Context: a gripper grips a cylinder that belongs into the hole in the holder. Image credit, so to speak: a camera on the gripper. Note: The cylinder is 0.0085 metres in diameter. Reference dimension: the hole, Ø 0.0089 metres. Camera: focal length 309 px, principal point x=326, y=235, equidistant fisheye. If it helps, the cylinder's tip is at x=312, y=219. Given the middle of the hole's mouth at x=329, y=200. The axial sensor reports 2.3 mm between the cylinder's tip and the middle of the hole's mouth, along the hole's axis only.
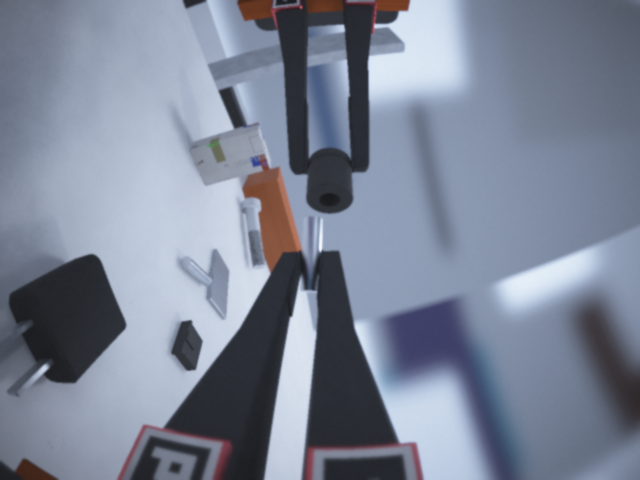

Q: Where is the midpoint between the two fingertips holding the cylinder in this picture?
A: x=311, y=258

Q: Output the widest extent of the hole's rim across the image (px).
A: 21 px

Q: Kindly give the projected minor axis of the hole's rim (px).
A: 14 px

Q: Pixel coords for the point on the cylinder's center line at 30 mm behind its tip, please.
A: x=310, y=287

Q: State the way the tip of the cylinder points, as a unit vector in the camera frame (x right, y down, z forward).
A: [0.03, -0.96, 0.27]

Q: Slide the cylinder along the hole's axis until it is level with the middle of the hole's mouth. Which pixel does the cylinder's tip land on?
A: x=313, y=215

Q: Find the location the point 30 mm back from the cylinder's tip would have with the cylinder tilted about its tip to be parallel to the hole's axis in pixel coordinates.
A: x=310, y=281

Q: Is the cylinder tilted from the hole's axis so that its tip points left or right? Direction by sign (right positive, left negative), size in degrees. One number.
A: +1

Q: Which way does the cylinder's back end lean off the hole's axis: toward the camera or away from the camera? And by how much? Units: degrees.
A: Away, 18°

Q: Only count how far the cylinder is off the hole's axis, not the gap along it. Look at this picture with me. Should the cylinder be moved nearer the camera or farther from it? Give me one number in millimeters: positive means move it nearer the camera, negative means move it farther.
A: +11.1 mm

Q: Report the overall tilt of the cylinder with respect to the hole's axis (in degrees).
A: 18°
